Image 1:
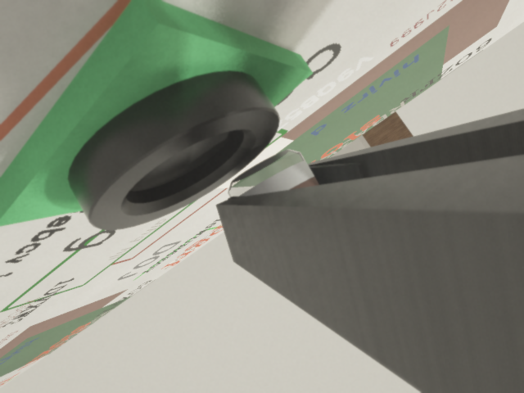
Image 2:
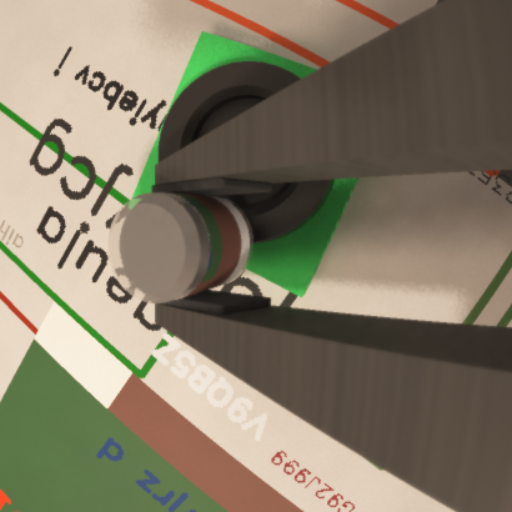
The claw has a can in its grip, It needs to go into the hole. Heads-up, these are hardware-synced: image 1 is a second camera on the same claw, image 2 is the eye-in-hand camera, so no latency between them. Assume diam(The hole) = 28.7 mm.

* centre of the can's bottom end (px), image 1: (260, 166)
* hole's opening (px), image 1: (192, 175)
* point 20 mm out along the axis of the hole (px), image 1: (239, 254)
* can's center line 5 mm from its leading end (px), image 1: (269, 183)
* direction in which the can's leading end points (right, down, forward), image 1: [-0.49, -0.87, 0.04]
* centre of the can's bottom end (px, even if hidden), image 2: (215, 240)
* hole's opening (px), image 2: (241, 150)
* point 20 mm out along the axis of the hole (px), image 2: (214, 136)
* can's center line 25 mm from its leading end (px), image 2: (159, 247)
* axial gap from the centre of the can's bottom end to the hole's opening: 2.3 mm
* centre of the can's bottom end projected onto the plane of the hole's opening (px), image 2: (218, 240)
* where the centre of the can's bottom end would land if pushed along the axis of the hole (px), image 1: (255, 158)

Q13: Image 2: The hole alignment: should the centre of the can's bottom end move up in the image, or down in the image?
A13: up

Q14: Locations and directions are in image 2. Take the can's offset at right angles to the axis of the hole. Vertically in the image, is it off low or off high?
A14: Low

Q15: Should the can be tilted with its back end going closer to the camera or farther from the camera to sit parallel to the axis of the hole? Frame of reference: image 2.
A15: closer

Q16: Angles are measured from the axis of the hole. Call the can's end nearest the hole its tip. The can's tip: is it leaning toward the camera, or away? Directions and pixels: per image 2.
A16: toward

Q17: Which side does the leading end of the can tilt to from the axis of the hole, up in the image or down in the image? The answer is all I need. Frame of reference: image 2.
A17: up

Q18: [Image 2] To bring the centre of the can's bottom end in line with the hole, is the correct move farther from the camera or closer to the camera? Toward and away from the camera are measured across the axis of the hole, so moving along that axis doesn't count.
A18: closer

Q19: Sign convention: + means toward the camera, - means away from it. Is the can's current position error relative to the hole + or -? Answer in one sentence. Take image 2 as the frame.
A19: The error is -.
